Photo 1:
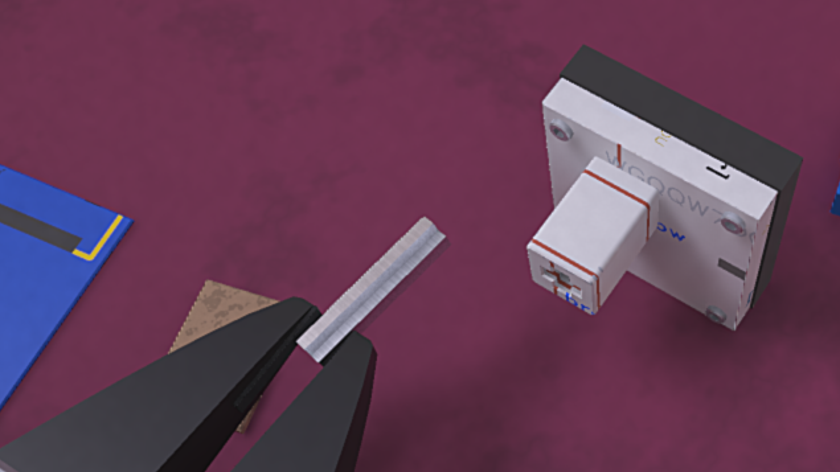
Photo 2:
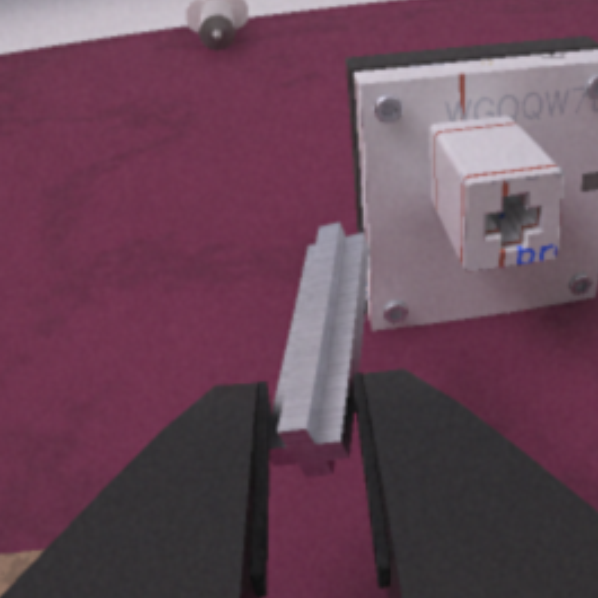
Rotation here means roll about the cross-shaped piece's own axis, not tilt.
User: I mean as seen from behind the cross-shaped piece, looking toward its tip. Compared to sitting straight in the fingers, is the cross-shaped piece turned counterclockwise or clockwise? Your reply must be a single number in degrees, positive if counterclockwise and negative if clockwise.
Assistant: 16.3
